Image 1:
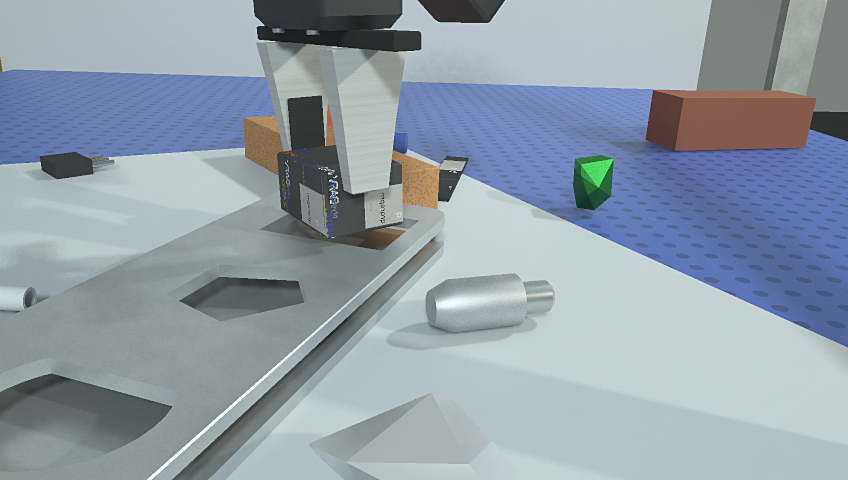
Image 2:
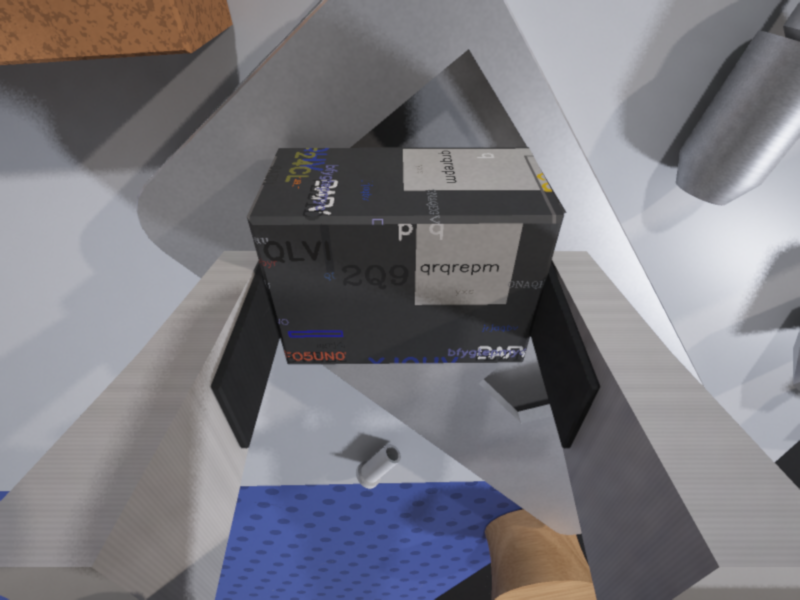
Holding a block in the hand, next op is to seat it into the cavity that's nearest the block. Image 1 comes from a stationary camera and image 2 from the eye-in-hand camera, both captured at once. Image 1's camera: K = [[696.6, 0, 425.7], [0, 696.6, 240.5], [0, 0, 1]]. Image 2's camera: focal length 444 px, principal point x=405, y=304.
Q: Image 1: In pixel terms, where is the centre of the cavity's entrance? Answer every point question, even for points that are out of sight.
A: x=341, y=224

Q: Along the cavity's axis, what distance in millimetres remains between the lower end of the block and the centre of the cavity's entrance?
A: 2.6 mm

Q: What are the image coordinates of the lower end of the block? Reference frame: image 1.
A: x=340, y=217

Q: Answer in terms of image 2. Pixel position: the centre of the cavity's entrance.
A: x=414, y=217

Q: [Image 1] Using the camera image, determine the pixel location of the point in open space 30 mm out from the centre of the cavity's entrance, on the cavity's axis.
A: x=341, y=155

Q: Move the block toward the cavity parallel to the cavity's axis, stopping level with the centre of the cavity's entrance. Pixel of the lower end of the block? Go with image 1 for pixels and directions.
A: x=340, y=223

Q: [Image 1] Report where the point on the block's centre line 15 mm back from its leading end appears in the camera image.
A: x=338, y=183

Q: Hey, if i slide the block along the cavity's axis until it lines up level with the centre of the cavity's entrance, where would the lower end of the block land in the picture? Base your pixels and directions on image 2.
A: x=403, y=216

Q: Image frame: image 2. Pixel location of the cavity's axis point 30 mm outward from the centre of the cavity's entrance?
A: x=426, y=305

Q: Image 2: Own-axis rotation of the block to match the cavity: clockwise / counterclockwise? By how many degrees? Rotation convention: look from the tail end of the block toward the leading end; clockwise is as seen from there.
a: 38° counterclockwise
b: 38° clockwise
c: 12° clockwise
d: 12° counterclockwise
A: a

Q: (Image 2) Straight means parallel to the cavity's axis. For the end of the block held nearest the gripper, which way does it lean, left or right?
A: left

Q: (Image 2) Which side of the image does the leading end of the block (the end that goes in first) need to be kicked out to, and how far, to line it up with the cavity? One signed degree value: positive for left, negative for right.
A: 2°

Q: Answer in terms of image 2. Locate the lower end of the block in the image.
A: x=404, y=222

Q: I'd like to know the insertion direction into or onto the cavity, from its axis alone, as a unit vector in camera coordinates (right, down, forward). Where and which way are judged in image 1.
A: [-0.04, 0.94, 0.34]

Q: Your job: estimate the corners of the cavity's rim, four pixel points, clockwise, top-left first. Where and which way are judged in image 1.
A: x=258, y=229, x=308, y=203, x=419, y=220, x=382, y=250

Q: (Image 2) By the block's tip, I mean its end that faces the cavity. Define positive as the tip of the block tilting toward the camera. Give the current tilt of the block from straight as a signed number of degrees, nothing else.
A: 2

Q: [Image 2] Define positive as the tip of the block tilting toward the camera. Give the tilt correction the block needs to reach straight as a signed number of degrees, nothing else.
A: -2

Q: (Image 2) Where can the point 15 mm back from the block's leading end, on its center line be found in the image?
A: x=405, y=264

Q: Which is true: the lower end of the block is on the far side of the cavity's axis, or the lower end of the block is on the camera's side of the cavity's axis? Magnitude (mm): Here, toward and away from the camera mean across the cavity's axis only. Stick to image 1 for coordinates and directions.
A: 2.4 mm to the far side

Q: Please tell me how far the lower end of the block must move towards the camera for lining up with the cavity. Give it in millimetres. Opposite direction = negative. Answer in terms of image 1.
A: 2.4

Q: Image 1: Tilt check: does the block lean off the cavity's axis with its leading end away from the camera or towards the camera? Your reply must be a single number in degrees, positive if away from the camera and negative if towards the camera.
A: -1
